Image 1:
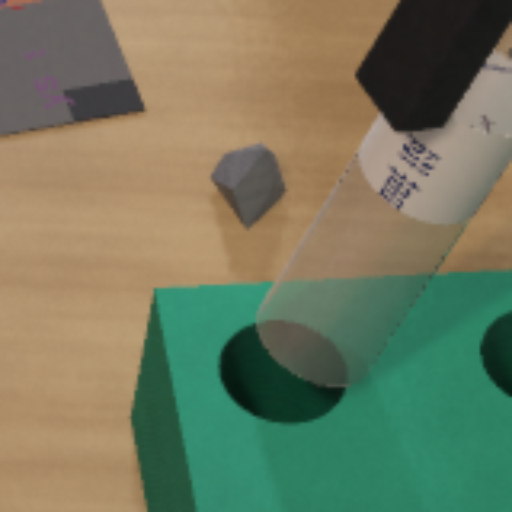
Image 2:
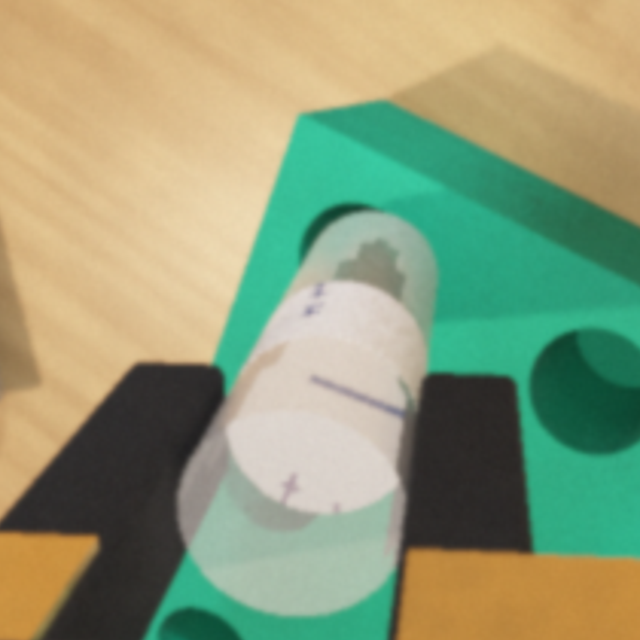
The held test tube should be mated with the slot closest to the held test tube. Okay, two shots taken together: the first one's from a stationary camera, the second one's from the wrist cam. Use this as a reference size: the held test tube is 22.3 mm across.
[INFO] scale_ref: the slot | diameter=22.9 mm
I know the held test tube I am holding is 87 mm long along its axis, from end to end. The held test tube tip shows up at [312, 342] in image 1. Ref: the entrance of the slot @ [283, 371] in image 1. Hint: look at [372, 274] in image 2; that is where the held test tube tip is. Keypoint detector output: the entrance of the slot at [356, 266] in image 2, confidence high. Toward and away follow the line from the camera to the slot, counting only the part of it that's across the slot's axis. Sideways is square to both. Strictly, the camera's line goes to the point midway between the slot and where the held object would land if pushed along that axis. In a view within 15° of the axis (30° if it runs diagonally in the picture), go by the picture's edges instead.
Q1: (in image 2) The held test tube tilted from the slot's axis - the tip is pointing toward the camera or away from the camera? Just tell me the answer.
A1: Away
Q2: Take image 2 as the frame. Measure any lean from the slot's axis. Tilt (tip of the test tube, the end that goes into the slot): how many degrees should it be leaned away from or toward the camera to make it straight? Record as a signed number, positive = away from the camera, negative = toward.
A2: -14°
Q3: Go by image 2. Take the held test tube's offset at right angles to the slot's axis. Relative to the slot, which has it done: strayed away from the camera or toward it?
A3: toward
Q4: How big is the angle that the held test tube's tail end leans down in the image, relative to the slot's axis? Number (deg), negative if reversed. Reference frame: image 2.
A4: 11
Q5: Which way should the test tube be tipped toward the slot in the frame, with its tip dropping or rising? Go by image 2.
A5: dropping
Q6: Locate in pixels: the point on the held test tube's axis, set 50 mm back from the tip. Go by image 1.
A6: [437, 149]
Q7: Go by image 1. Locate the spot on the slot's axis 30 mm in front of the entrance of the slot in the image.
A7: [307, 267]
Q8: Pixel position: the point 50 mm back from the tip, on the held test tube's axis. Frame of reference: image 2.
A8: [338, 379]
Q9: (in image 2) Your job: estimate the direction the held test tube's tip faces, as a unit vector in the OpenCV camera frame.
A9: [0.03, -0.34, 0.94]
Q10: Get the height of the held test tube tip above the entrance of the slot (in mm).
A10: 5.3 mm
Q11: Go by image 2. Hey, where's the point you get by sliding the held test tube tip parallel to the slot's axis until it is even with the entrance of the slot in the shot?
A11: [384, 268]
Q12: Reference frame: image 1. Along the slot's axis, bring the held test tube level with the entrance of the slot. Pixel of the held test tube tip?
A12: [307, 360]
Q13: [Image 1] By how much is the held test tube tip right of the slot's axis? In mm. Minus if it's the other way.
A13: 3.8
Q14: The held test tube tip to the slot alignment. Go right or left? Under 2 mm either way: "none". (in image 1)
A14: Left
